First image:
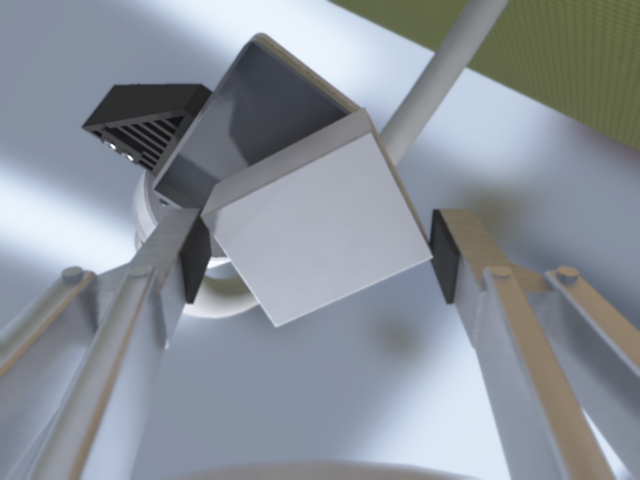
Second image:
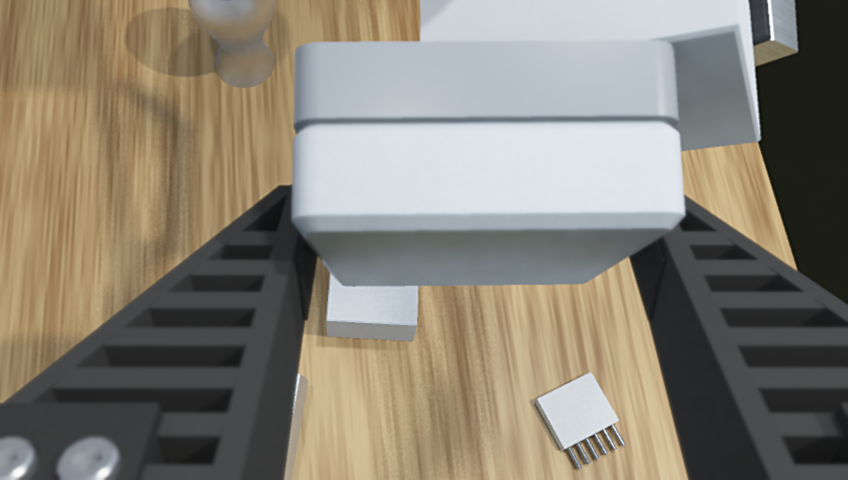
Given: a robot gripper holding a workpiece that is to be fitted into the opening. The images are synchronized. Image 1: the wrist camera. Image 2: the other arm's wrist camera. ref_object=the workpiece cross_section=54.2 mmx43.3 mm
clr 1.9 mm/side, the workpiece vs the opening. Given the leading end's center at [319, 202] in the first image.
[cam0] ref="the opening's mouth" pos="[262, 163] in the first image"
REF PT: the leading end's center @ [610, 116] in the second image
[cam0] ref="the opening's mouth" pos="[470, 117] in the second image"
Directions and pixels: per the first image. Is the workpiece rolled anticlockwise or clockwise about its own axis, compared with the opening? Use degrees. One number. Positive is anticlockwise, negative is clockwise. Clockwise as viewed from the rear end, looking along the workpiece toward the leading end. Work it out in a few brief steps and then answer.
Across its leading end, its midline runs from [251, 235] to [392, 166]
Matched to the opening, that would run from [273, 258] to [370, 140]
So it's rolled about 25° clockwise
Final answer: -25

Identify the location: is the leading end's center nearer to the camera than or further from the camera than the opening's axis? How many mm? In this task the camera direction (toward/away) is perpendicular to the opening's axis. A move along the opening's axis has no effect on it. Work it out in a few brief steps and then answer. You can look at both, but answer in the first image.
The first image: leading end at [319, 202], opening at [262, 163]
The second image: leading end at [610, 116], opening at [470, 117]
Let g be the gap along the axis, d the offset away from the first image's camera, and s the offset to the right in the first image
s ≈ 20.3 mm
In the first image it looks 6.6 mm out along the axis: 0.33 g + 0.93 d - 0.16 s = 6.6
In the second image it looks -0.5 mm out along the axis: 0.95 g + 0.27 d - 0.17 s = -0.5
Solving: g = 0.1 mm, d = 10.6 mm
Final answer: Further, 10.6 mm

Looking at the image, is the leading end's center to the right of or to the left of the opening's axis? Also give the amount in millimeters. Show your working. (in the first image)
Leading end at [319, 202], opening at [262, 163]
Gap along the axis ≈ 0.1 mm
Pushed straight in, it lands at [319, 202]
Its miss has a component of 62.2 px to the right
Scale that way ≈ 3.06 px/mm
Offset = 62.2 / 3.06 = 20.3 mm
Final answer: Right, 20.3 mm

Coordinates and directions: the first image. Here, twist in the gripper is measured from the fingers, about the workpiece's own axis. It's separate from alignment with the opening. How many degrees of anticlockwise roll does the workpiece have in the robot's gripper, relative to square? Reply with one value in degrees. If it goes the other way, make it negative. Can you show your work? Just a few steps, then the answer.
Across its leading end, its midline runs from [251, 235] to [392, 166]
Square in the fingers, that would run from [240, 202] to [399, 202]
So it's rolled about 28° anticlockwise
Final answer: 28

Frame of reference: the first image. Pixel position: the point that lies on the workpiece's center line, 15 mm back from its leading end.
[319, 220]

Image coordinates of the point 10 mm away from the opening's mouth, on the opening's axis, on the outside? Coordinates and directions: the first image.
[258, 174]

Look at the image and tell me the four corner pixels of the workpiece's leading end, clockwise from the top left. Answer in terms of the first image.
[218, 184], [363, 109], [418, 219], [281, 282]

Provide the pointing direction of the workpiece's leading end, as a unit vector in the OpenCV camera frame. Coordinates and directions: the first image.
[0.00, -0.45, 0.89]

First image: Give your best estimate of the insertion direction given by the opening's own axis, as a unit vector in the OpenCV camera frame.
[0.00, -0.45, 0.89]

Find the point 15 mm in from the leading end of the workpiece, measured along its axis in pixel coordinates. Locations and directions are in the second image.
[605, 30]

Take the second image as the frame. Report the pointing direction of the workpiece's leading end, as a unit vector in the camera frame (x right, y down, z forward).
[0.01, 0.98, -0.18]

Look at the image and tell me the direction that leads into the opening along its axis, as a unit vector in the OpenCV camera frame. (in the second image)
[0.01, 0.98, -0.18]

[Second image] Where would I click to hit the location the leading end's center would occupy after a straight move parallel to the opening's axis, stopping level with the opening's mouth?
[610, 117]
